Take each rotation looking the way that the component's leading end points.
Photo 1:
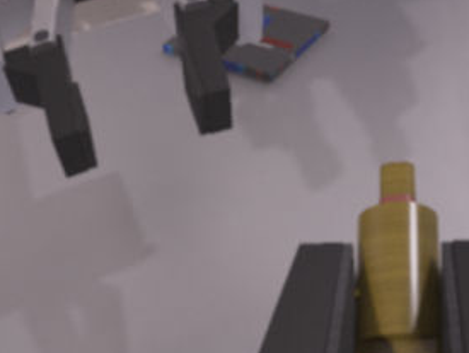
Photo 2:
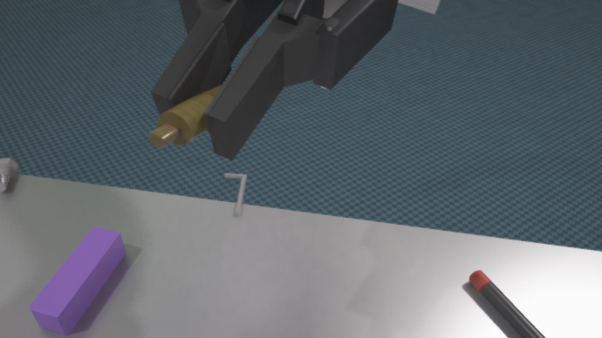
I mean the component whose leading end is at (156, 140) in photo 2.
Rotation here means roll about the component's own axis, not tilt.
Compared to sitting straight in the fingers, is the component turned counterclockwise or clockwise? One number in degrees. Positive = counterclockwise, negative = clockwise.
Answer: +6
